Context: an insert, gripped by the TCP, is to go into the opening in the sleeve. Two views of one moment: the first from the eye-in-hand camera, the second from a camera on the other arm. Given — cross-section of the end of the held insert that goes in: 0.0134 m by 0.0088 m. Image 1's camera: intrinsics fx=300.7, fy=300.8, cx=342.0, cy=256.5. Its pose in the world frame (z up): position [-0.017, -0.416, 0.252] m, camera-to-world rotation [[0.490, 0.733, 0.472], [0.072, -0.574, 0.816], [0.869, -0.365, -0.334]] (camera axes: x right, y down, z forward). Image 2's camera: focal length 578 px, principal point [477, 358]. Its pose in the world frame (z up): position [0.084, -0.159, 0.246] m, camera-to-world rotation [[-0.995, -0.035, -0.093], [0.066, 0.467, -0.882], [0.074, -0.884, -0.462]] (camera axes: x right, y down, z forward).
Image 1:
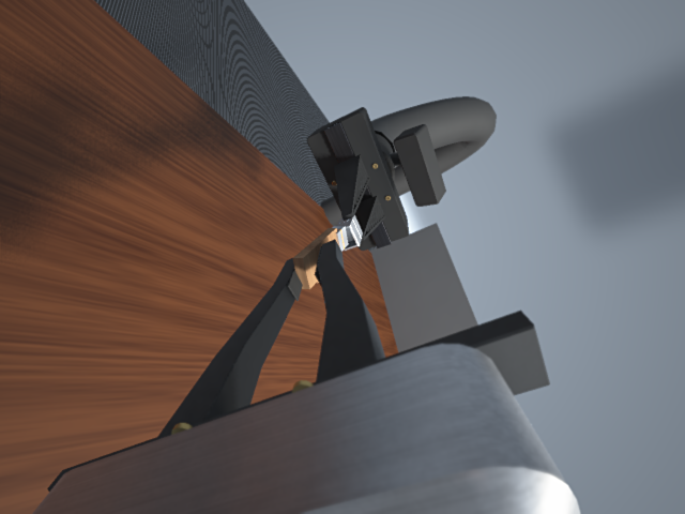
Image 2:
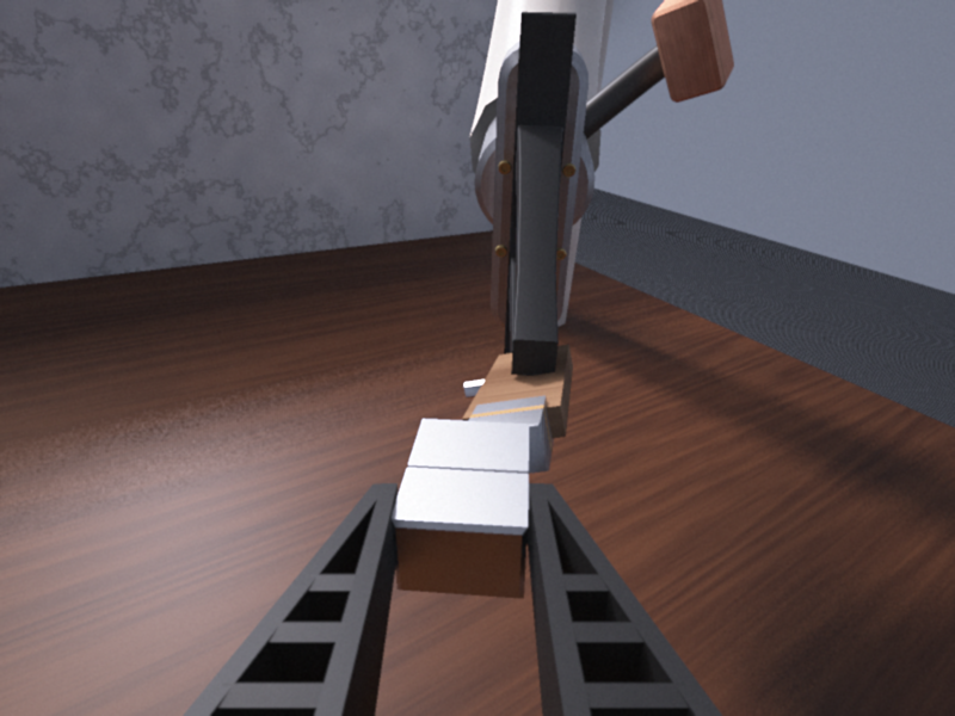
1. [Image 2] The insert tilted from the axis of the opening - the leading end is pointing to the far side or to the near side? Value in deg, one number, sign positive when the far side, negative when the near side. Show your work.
Leading end at [504, 453]
30 mm back along its center line: [524, 395]
If it were straight, that would be at [511, 370]
The difference has a component of 21.5 px to the far side
At about 4.06 px/mm, that's 21.5 / 4.06 = 5.3 mm
Its tail end leans asin(5.3 / 30) = 10° that way, so its leading end points to the near side
Answer: -10
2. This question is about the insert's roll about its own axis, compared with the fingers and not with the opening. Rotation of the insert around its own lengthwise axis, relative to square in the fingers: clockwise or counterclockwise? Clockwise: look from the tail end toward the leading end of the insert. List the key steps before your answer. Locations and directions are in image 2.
Across its leading end, its midline runs from [468, 457] to [542, 448]
Square in the fingers, that would run from [467, 447] to [542, 458]
So it's rolled about 17° clockwise
Answer: clockwise
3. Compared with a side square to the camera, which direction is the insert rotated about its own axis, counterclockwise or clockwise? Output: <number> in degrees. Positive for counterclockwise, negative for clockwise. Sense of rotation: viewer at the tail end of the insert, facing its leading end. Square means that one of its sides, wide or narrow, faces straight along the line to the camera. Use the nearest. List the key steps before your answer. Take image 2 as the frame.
Across its leading end, its midline runs from [468, 457] to [542, 448]
Square to the camera, that would run from [469, 440] to [541, 465]
So it's rolled about 28° clockwise
Answer: -28
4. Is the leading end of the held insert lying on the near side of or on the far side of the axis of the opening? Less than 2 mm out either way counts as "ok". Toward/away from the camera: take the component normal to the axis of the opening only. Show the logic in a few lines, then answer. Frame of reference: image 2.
Image 2: leading end at [504, 453], opening at [475, 451]
Image 1: leading end at [341, 235], opening at [346, 238]
Let g be the gap along the axis, d the offset away from image 2's camera, and s the offset to the right in image 2
s ≈ 4.8 mm
In image 2 it looks 0.6 mm out along the axis: 0.59 g - 0.81 d + 0.03 s = 0.6
In image 1 it looks -0.8 mm out along the axis: 0.43 g + 0.66 d - 0.62 s = -0.8
Solving: g = 2.8 mm, d = 1.5 mm
Answer: ok
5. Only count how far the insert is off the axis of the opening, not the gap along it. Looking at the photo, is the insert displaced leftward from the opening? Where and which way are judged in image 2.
No
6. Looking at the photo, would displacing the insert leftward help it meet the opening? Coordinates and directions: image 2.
Yes
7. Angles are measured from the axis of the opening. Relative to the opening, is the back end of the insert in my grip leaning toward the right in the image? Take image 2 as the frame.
Yes
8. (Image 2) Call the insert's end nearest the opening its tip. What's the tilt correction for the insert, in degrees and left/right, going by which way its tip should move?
7° right
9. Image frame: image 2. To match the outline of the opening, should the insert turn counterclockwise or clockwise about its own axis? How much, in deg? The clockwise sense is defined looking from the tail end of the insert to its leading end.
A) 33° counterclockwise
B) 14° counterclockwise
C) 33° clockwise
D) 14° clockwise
B
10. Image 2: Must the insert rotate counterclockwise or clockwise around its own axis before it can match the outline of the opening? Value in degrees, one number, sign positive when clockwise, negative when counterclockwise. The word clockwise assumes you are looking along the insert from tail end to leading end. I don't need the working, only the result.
-14
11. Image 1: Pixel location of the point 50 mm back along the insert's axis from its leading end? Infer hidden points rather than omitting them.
[308, 267]
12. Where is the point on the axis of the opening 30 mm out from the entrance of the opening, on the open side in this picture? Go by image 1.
[339, 258]
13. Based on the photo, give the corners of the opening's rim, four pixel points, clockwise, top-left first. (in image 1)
[336, 232], [348, 227], [356, 244], [344, 248]
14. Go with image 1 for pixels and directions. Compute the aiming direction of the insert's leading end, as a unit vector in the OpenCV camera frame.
[0.36, -0.42, 0.83]
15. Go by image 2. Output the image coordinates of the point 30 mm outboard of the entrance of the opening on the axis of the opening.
[488, 367]
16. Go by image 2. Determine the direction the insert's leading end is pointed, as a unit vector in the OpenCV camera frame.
[-0.19, 0.26, -0.95]
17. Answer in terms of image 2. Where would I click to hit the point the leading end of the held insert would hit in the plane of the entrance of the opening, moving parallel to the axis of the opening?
[504, 462]
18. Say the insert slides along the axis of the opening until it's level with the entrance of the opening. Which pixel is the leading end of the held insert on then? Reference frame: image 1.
[341, 233]
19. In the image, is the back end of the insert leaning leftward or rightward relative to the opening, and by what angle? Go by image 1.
Leftward, 12°
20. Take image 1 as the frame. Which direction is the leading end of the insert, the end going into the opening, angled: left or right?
right
